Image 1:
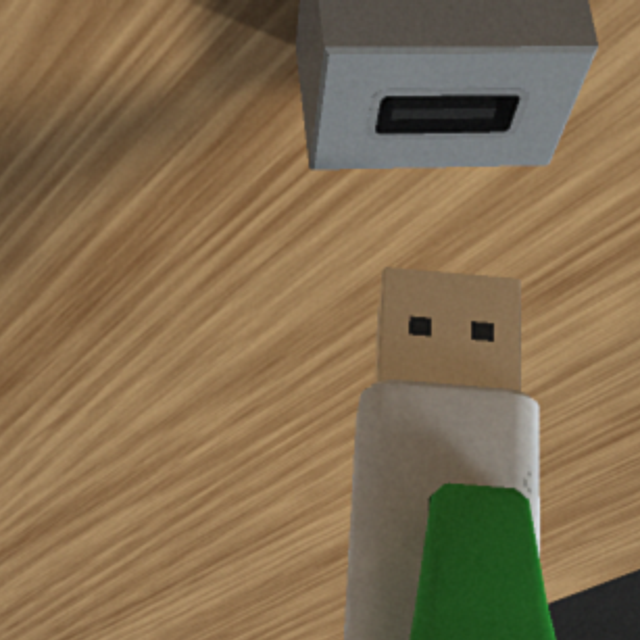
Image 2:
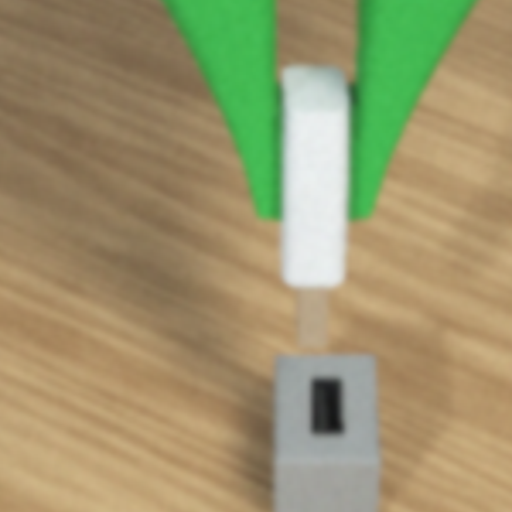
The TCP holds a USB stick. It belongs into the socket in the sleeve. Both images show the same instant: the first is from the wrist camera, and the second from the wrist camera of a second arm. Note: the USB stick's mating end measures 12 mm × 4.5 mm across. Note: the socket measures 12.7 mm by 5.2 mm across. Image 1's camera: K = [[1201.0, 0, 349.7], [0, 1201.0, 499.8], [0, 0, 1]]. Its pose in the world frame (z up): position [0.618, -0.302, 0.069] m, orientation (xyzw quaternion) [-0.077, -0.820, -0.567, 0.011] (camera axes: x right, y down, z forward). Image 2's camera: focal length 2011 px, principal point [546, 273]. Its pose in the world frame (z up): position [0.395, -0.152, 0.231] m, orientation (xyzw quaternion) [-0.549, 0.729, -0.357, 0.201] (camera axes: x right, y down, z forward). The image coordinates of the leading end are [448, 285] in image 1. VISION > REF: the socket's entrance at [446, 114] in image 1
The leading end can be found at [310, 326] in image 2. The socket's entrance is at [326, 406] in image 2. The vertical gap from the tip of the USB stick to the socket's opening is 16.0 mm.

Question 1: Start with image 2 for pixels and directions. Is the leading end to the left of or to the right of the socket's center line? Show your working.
Leading end at [310, 326], socket at [326, 406]
Gap along the axis ≈ 16.0 mm
Pushed straight in, it lands at [308, 399]
Its miss has a component of 18.5 px to the left
Scale that way ≈ 6.32 px/mm
Offset = 18.5 / 6.32 = 2.9 mm
Answer: left

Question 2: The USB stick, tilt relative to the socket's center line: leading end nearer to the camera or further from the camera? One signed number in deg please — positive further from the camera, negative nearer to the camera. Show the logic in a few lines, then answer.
If it were straight, the USB stick would be seen about 46° from end-on
It's seen about 55° from end-on
Its rear end leans 55 - 46 = 9° further from the camera, so its leading end points nearer to the camera
Answer: -9

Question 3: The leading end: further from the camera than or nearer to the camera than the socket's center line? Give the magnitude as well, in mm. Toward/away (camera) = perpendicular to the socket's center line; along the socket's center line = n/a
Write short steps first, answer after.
Image 2: leading end at [310, 326], socket at [326, 406]
Image 1: leading end at [448, 285], socket at [446, 114]
Let g be the gap along the axis, d the offset away from image 2's camera, and s the offset to the right in image 2
s ≈ -2.9 mm
In image 2 it looks 12.1 mm out along the axis: 0.7 g + 0.72 d = 12.1
In image 1 it looks 14.1 mm out along the axis: 0.79 g - 0.2 d - 0.58 s = 14.1
Solving: g = 16.0 mm, d = 1.2 mm
Answer: further, 1.2 mm

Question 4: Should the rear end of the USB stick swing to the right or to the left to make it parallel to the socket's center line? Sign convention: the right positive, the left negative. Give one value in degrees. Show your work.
Leading end at [310, 326]
30 mm back along its center line: [313, 157]
If it were straight, that would be at [314, 176]
The difference has a component of 1.7 px to the left
At about 6.93 px/mm, that's 1.7 / 6.93 = 0.2 mm
Its rear end leans asin(0.2 / 30) = 0° that way
Answer: 0
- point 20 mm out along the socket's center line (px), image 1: [478, 306]
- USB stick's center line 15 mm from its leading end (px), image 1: [444, 440]
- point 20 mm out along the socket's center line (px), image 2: [330, 314]
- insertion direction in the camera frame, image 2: [-0.10, 0.74, 0.66]
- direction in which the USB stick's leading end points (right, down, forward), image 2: [-0.08, 0.84, 0.54]
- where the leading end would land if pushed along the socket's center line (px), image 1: [425, 135]
